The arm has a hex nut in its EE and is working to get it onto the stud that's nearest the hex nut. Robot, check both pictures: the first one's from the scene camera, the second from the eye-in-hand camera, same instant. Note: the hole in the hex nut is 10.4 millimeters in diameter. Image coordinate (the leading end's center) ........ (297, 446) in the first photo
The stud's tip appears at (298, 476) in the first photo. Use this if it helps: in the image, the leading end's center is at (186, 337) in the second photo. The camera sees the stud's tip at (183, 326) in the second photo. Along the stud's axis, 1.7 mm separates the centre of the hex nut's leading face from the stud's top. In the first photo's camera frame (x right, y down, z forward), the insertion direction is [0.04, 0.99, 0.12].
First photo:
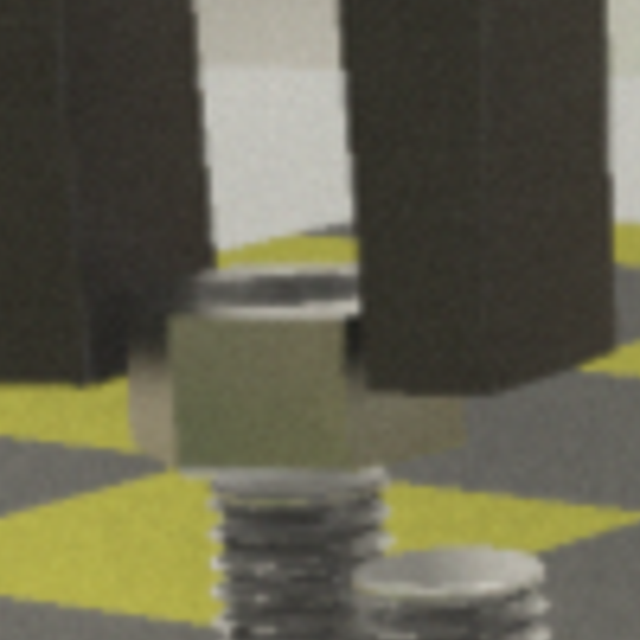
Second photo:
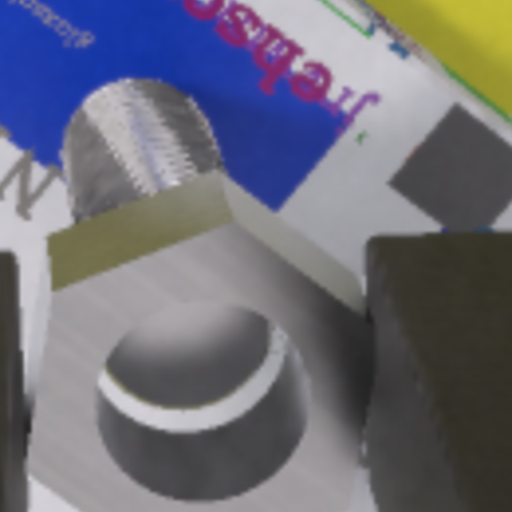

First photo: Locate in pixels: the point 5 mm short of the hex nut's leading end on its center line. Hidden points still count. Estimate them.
(293, 354)

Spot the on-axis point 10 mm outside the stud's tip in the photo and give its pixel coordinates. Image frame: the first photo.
(290, 292)

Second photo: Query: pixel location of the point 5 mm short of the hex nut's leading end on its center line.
(196, 374)

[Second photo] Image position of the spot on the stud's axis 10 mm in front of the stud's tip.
(203, 402)

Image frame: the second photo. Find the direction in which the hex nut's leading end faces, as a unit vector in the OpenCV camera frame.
[-0.07, -0.24, 0.97]

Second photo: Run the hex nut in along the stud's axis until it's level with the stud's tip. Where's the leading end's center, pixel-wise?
(183, 325)

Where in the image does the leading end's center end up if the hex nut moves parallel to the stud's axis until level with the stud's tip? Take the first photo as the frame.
(298, 476)
